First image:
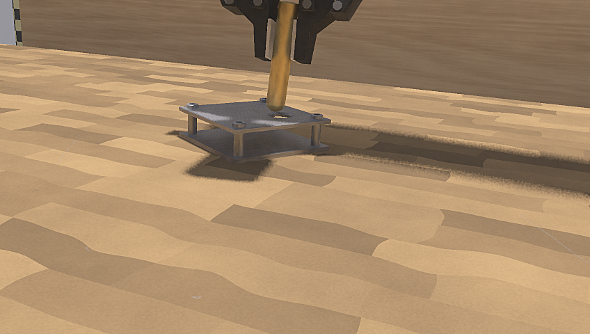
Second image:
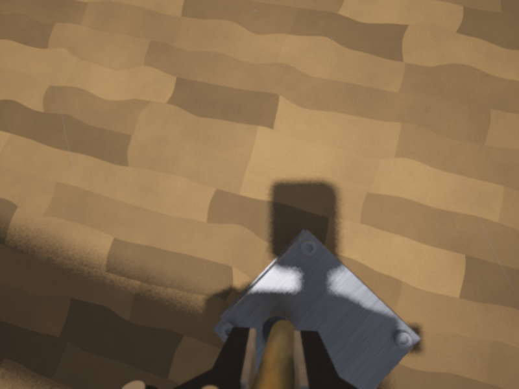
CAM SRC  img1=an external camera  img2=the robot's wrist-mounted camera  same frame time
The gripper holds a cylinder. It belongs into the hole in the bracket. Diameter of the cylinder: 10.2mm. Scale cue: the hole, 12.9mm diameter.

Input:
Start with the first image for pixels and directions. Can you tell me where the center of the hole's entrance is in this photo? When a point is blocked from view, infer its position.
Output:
x=280, y=114
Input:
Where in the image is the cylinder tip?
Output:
x=274, y=111
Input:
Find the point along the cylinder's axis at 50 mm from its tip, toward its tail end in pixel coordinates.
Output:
x=287, y=16
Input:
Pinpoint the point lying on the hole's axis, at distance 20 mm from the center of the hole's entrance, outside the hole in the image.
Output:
x=282, y=77
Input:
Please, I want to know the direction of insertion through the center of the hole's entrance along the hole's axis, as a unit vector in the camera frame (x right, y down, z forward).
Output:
[-0.05, 0.96, 0.29]
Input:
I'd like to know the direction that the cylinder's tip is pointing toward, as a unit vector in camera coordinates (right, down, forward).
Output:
[-0.14, 0.93, 0.35]
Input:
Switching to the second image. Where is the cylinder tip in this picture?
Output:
x=284, y=329
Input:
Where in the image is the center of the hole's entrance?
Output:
x=277, y=333
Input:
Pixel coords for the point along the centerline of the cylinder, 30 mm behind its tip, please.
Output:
x=277, y=367
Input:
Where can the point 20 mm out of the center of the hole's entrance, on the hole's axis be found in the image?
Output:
x=277, y=359
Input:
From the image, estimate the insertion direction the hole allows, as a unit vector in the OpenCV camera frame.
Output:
[0.07, 0.13, 0.99]
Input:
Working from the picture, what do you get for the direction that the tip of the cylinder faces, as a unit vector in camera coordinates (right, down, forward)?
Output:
[0.17, 0.18, 0.97]
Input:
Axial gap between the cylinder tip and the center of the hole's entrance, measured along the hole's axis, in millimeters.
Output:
2.1 mm
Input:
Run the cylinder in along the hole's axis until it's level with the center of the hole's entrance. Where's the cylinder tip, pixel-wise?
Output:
x=284, y=327
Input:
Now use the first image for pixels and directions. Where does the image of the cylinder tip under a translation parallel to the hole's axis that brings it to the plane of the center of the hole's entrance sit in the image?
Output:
x=274, y=115
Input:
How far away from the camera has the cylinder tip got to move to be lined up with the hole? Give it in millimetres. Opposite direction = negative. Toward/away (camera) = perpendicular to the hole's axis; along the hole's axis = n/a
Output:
+1.6
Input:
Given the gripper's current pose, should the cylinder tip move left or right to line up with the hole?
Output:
right
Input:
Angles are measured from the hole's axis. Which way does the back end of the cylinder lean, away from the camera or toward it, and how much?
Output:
Toward the camera, 4 degrees.
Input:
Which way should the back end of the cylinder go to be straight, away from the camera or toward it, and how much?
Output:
Away from the camera, 4 degrees.
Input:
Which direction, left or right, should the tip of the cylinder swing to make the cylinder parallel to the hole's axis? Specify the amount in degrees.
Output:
right, 5°
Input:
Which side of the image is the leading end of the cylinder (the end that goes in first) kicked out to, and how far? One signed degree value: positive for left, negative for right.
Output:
5°
